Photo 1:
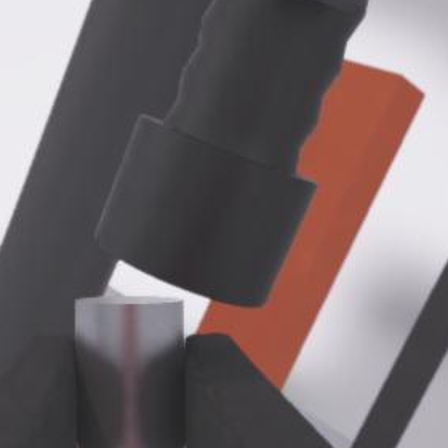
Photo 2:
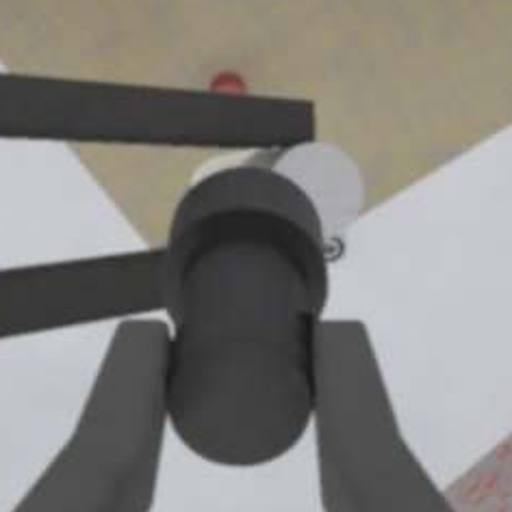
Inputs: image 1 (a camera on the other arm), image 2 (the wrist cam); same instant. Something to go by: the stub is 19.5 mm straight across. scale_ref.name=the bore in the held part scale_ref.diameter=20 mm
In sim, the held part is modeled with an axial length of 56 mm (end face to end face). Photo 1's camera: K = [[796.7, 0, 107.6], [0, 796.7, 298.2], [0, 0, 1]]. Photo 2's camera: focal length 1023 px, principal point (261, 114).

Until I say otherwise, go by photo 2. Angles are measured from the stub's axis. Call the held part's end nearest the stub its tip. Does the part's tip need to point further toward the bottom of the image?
Yes
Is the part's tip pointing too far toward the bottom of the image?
No
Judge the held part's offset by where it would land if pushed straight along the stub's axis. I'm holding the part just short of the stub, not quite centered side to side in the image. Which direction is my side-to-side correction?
Rightward.
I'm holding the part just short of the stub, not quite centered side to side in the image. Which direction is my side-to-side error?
Leftward.
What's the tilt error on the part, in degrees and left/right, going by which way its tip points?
10° right
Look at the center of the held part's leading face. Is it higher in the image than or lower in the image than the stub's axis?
lower
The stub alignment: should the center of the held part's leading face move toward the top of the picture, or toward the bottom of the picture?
up
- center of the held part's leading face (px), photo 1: (179, 268)
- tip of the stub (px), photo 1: (129, 299)
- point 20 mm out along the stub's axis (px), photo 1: (128, 186)
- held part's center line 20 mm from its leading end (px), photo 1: (229, 148)
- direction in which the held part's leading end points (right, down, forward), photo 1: [-0.35, 0.90, 0.26]
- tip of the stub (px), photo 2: (315, 191)
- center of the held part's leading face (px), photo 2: (246, 236)
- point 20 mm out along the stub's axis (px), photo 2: (341, 191)
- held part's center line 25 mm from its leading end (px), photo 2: (243, 299)
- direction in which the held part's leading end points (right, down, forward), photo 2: [0.00, -0.30, 0.95]
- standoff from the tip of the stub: 6.0 mm
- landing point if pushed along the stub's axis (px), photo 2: (241, 235)
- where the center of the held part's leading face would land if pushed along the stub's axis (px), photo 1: (180, 306)
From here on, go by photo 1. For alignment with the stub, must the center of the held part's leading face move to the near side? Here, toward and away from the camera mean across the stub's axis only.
no
